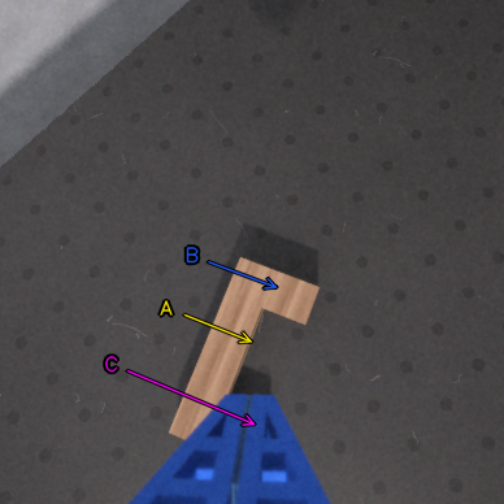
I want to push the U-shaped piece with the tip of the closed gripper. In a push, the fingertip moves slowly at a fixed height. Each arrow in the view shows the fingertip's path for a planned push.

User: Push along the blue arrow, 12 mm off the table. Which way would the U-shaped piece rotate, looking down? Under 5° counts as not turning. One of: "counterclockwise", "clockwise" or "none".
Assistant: clockwise
